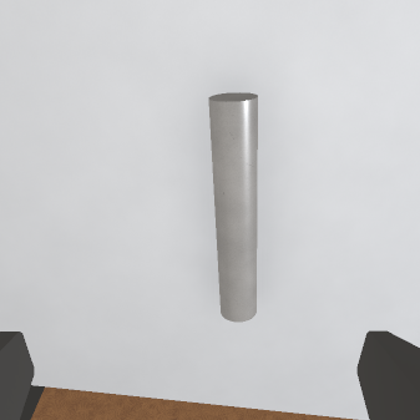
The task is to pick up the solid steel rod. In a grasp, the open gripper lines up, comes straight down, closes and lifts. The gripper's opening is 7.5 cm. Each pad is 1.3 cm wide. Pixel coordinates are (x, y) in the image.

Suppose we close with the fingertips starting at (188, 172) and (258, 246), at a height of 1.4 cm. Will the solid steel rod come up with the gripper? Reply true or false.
false
